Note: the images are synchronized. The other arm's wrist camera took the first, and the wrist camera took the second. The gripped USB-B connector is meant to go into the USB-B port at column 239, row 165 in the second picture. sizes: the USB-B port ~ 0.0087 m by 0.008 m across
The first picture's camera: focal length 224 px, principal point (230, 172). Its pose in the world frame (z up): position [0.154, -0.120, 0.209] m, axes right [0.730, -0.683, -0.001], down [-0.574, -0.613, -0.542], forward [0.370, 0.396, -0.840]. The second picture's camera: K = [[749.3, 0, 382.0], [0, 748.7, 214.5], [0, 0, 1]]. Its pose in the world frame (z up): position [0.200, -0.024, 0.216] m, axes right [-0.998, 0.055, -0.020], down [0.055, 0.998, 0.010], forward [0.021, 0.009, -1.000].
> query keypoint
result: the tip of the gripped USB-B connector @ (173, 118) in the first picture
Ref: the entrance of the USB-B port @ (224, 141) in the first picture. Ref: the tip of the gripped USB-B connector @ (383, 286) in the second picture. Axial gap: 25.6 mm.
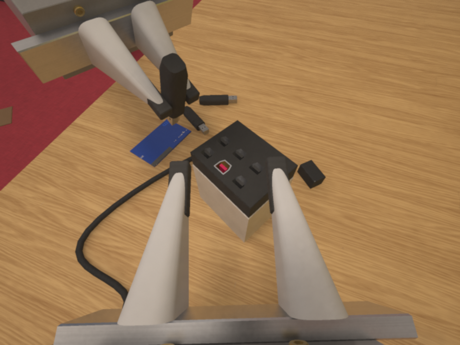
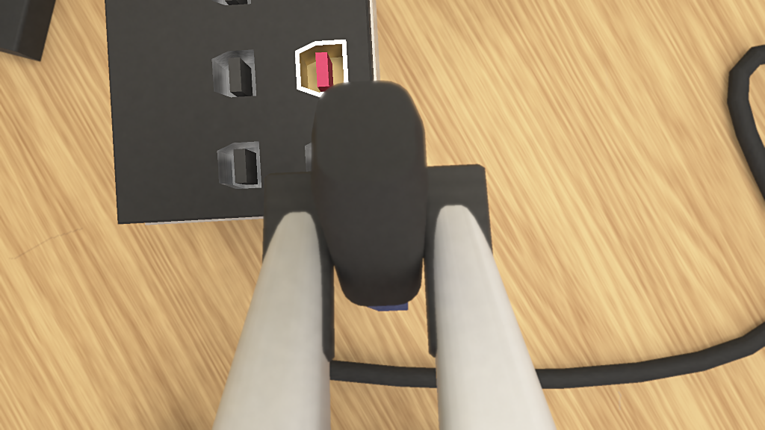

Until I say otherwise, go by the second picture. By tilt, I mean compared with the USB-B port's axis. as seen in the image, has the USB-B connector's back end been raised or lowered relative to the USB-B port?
it's been raised.

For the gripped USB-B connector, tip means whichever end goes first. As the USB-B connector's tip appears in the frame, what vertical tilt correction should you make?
Tip tilted up

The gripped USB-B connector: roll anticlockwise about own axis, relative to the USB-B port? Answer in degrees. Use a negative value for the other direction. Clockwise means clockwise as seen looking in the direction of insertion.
-1

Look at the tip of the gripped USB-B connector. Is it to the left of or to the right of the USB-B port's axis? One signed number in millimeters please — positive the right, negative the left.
27

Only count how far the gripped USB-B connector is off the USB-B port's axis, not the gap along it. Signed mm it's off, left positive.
-27 mm

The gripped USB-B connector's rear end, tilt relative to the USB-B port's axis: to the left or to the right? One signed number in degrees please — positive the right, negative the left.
-1

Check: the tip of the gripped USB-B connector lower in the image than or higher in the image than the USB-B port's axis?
Lower

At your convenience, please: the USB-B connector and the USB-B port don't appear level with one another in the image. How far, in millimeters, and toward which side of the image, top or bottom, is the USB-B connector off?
Toward the bottom, 20 mm
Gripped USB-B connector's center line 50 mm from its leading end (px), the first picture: (173, 64)
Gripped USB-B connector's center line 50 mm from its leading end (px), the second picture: (366, 136)
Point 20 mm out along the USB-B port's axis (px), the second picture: (212, 158)
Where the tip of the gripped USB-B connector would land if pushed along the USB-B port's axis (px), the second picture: (385, 271)
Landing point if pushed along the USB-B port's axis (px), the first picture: (180, 143)
